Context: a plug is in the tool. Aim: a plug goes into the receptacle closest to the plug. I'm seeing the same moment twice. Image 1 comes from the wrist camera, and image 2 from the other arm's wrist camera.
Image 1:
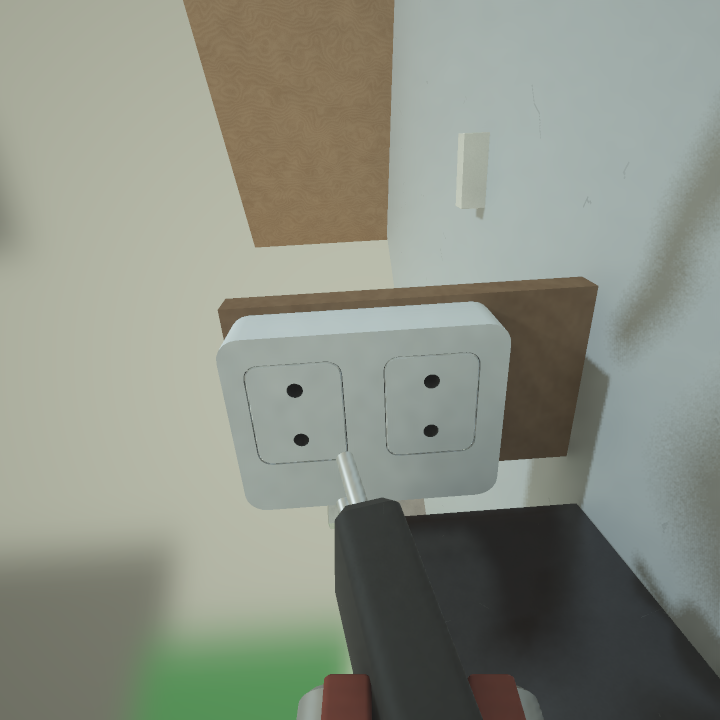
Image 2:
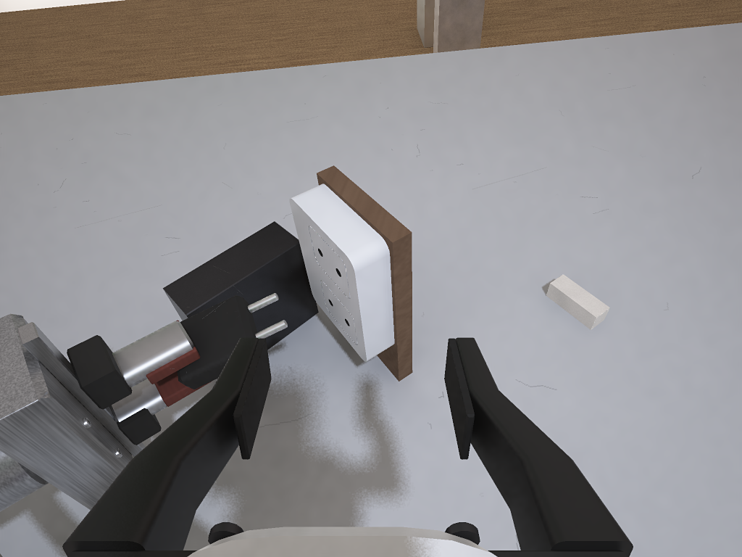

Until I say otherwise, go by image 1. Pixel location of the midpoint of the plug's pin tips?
(343, 479)
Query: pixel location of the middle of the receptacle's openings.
(298, 416)
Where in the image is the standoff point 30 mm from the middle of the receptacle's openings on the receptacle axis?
(288, 479)
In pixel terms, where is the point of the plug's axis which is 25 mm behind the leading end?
(371, 573)
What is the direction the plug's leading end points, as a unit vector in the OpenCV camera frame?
[-0.27, -0.62, 0.74]
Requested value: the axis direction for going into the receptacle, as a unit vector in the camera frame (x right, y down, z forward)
[-0.05, -0.44, 0.90]
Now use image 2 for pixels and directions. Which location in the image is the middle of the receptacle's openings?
(329, 262)
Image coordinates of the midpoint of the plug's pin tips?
(281, 309)
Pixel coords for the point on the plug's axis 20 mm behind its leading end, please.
(247, 325)
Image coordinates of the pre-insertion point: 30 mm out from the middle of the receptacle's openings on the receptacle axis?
(279, 288)
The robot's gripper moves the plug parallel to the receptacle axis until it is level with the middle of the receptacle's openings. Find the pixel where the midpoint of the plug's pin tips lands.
(333, 281)
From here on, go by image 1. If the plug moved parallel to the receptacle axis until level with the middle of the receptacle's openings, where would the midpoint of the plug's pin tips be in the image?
(342, 410)
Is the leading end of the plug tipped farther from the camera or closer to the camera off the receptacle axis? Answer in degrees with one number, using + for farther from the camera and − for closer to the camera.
-12
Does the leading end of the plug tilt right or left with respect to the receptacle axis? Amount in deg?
14 deg left
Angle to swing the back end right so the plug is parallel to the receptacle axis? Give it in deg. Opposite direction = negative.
-14
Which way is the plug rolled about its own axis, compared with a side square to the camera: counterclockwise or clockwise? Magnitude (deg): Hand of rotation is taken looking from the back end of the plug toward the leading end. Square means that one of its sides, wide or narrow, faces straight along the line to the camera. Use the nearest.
10 deg clockwise
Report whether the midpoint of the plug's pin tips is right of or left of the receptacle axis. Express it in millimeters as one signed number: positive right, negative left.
14.3
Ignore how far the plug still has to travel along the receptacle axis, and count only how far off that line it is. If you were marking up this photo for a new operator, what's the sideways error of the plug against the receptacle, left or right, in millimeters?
Right, 14.3 mm
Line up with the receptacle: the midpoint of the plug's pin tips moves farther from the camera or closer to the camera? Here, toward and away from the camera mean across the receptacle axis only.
Farther
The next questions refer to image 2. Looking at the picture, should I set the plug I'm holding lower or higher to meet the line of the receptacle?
higher
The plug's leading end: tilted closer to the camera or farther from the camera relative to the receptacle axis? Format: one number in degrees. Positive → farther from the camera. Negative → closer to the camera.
-19
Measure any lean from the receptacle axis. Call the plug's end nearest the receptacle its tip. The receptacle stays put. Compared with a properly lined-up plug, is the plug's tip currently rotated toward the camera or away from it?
The tip is rotated 19° toward the camera.
